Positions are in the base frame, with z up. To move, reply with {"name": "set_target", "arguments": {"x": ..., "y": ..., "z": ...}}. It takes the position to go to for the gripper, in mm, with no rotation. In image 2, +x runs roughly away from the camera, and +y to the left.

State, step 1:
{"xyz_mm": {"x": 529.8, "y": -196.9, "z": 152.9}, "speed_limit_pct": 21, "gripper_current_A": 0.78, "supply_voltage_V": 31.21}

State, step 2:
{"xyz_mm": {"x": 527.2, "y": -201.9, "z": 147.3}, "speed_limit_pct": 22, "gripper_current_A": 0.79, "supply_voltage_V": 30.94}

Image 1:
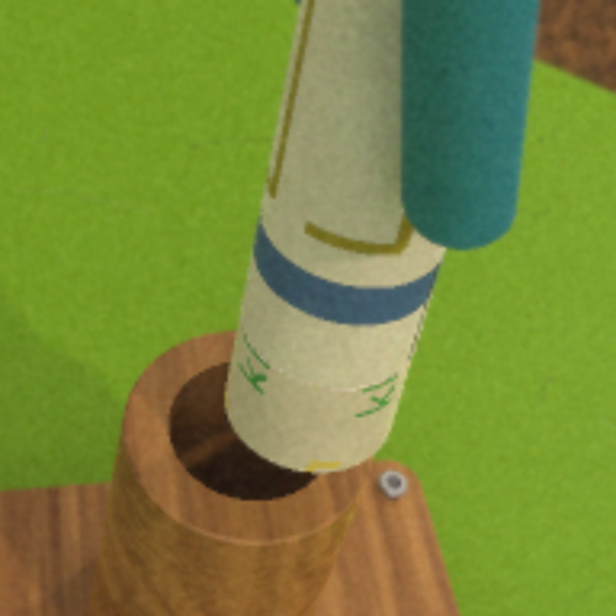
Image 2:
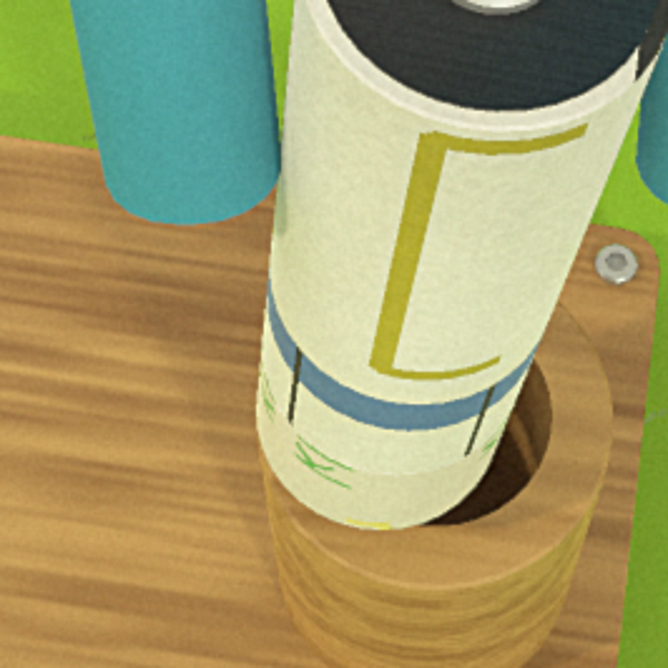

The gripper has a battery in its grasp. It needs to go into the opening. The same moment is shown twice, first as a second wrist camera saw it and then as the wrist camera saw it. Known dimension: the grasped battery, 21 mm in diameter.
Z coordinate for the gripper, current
147.3
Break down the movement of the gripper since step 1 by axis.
{"x": -2.6, "y": -5.0, "z": -5.6}
